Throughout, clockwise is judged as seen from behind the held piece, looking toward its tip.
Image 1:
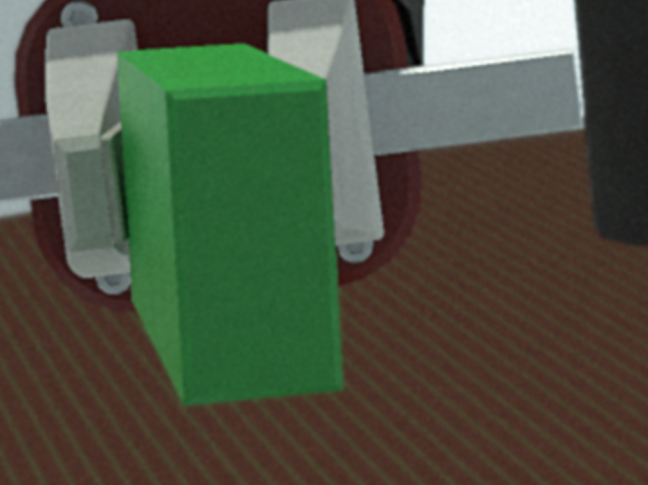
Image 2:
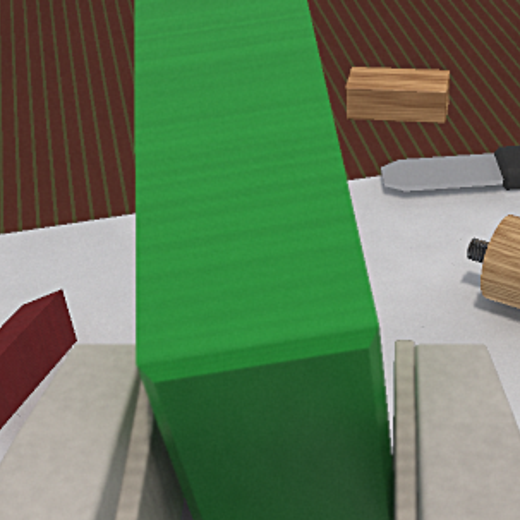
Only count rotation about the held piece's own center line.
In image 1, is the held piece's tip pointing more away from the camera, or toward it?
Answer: toward
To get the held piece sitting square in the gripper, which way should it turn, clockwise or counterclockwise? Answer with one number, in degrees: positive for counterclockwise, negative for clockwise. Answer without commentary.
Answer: -4
